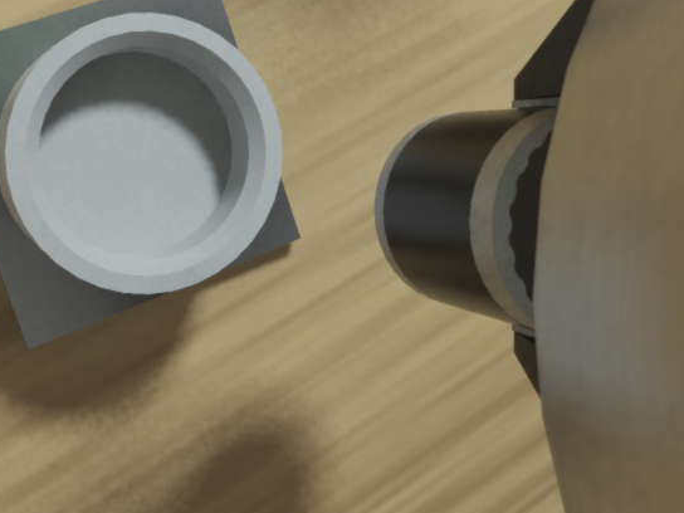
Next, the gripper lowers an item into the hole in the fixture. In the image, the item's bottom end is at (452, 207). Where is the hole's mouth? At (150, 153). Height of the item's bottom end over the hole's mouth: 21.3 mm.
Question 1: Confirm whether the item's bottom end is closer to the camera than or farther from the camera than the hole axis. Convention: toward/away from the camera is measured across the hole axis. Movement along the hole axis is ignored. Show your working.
Leading end at (452, 207), hole at (150, 153)
Gap along the axis ≈ 21.3 mm
Pushed straight in, it lands at (381, 198)
Its miss has a component of 233.6 px farther from the camera
Scale that way ≈ 6.58 px/mm
Offset = 233.6 / 6.58 = 35.5 mm
So: Farther
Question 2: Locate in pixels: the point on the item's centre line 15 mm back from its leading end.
(519, 214)
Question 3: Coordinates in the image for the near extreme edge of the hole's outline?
(40, 142)
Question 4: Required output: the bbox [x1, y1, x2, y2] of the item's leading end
[381, 128, 520, 285]
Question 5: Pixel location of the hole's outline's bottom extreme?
(139, 261)
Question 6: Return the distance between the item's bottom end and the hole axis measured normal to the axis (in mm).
35.7 mm
